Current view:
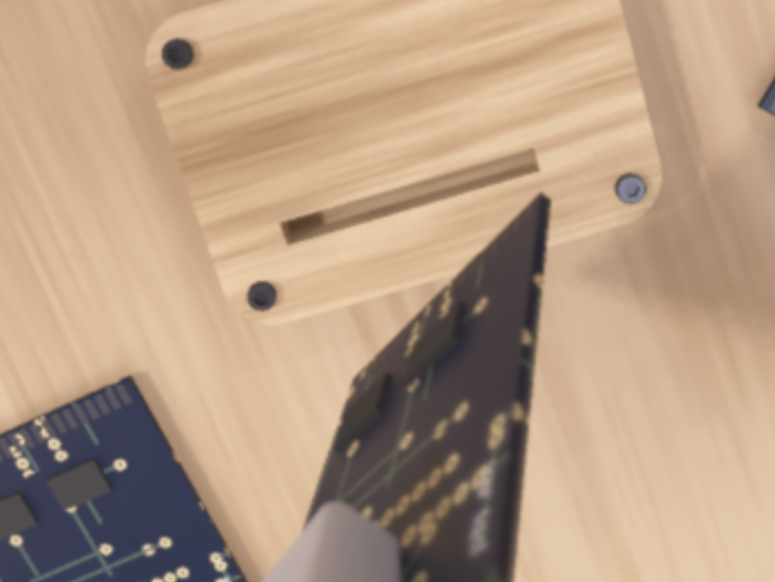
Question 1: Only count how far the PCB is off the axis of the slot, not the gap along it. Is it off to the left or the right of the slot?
right

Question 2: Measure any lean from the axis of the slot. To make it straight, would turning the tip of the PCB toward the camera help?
No

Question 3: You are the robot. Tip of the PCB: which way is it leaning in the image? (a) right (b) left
a

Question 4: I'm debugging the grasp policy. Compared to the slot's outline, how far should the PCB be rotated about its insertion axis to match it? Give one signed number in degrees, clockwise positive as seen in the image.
36°

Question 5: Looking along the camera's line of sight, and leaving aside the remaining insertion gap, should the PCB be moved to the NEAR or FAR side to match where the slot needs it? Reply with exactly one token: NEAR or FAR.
NEAR

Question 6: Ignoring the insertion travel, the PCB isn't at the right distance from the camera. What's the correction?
Bring it closer to the camera.

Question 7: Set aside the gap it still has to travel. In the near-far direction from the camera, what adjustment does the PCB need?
Move it nearer the camera.
